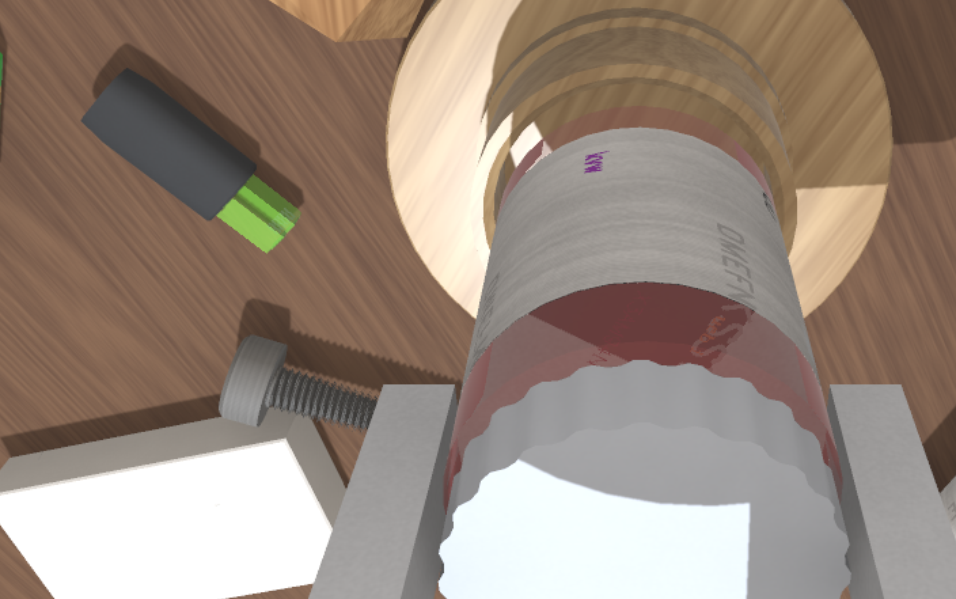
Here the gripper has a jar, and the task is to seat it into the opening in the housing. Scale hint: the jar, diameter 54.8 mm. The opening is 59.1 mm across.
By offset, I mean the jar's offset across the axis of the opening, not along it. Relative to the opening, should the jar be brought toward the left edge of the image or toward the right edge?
It should be brought toward the left edge.
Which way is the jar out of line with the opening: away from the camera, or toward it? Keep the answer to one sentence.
It is out of line toward the camera.
